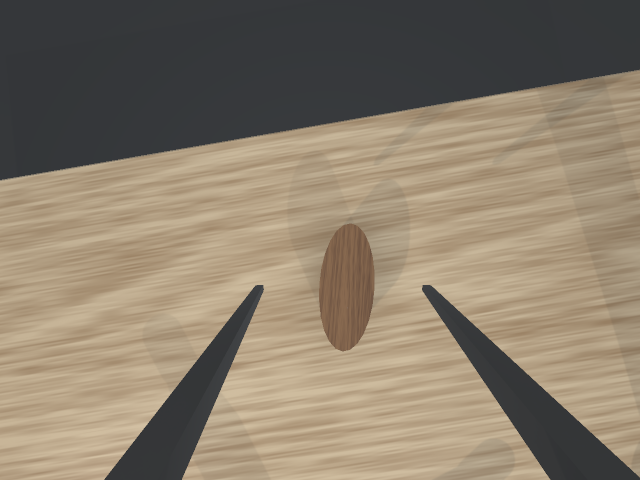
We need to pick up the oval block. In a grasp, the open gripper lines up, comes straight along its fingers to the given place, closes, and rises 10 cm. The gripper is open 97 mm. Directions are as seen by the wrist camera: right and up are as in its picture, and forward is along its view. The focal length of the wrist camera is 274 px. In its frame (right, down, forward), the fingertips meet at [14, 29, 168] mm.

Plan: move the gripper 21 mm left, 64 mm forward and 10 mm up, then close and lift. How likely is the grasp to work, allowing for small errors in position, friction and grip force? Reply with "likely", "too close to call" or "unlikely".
too close to call

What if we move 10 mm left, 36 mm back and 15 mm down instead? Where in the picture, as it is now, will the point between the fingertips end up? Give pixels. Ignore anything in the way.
[326, 330]

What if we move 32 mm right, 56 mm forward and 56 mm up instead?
[376, 207]
